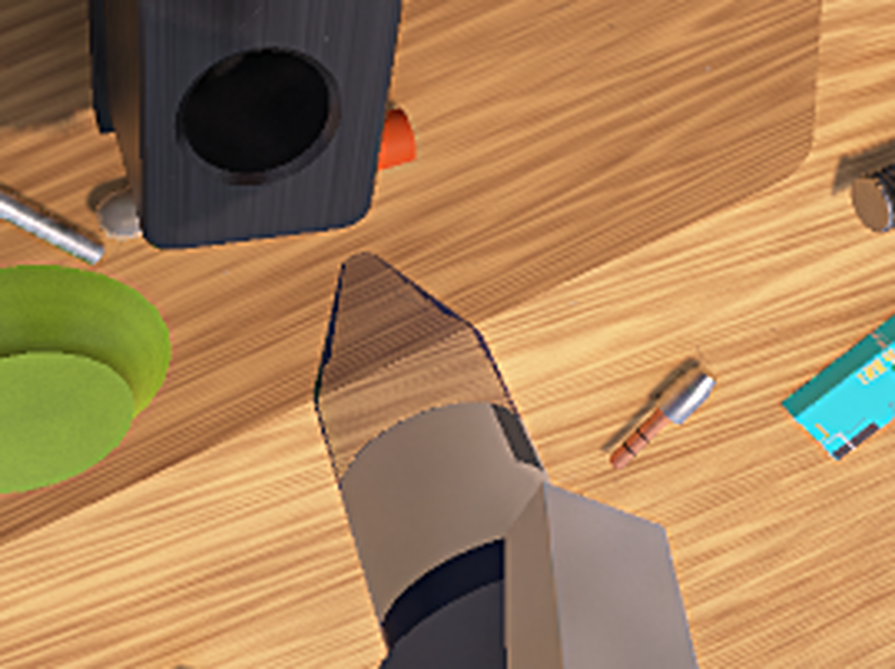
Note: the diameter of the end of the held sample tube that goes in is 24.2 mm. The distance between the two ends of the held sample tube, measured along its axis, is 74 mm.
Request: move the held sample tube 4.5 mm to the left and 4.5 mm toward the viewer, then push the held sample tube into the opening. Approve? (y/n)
No. Tilt the held sample tube's rear end 3 degrees to the right, pivoting on its tip. Then make that move, and push it straight in.
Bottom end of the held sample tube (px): [360, 266]
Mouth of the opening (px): [261, 119]
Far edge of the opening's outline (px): [285, 170]
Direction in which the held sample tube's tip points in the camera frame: [-0.35, -0.64, 0.69]
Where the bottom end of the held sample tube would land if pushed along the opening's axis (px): [294, 128]
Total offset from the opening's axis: 6.4 mm
